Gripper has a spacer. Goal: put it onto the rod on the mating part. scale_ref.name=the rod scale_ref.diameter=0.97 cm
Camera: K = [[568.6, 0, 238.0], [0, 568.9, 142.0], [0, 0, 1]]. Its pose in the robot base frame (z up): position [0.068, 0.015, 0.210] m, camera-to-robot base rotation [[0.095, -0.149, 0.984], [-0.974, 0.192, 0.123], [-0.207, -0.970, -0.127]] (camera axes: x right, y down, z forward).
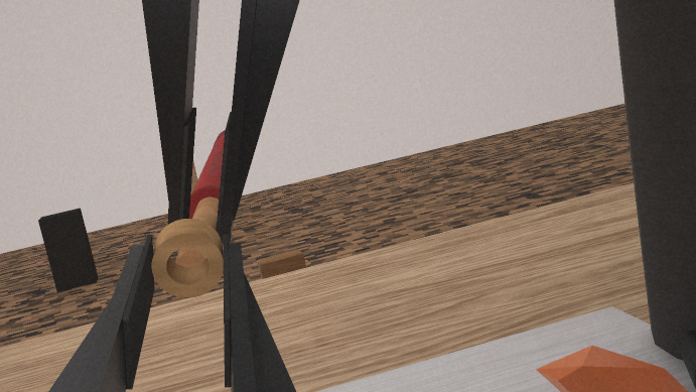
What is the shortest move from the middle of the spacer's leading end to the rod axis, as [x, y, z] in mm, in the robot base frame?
[0.7, 1.7, -7.2]

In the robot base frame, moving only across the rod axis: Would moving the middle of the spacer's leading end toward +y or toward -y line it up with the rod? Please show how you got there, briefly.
Move to the right ≈ 2.3 mm, along [0.05, -0.85, -0.52]
Move away from the viewer ≈ 7.1 mm, along [0.09, 0.52, -0.85]
y: 2.3 × -0.85 + 7.1 × 0.52 = 1.7 mm
Answer: +y

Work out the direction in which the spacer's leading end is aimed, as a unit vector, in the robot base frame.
[0.98, 0.12, 0.17]

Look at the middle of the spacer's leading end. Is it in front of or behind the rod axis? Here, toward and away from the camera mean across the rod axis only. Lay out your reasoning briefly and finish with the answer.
Leading end at (188, 249), rod at (192, 265)
Gap along the axis ≈ 5.9 mm
Pushed straight on, it lands at (192, 239)
Its miss has a component of 23.6 px toward the viewer
Scale that way ≈ 3.34 px/mm
Offset = 23.6 / 3.34 = 7.1 mm
Answer: in front

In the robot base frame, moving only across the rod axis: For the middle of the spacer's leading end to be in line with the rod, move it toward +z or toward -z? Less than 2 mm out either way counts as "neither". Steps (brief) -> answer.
Move to the right ≈ 2.3 mm, along [0.05, -0.85, -0.52]
Move away from the viewer ≈ 7.1 mm, along [0.09, 0.52, -0.85]
z: 2.3 × -0.52 + 7.1 × -0.85 = -7.2 mm
Answer: -z

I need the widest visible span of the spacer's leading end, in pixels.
68 px

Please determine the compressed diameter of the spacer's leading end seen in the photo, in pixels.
61 px

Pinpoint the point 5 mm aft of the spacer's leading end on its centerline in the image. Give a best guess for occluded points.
(188, 258)

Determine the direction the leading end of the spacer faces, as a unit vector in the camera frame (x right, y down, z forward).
[-0.06, -0.29, 0.96]

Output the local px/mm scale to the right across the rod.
3.6

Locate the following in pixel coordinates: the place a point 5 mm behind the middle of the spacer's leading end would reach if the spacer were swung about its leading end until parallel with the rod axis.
(185, 257)

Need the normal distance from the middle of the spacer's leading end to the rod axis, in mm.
7.4 mm
